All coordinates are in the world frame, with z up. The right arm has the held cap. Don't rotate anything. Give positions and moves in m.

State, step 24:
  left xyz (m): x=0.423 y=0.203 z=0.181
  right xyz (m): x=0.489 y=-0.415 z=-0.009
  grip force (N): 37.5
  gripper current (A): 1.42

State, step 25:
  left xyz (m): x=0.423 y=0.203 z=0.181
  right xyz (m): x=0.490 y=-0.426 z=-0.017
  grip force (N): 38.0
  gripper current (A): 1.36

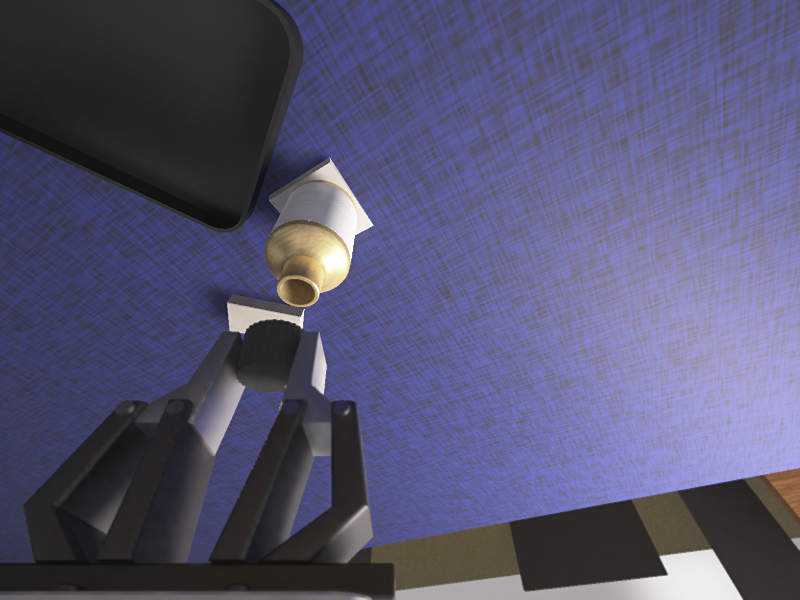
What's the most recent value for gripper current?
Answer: 1.36 A

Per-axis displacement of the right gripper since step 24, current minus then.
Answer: x=0.001 y=-0.011 z=-0.008
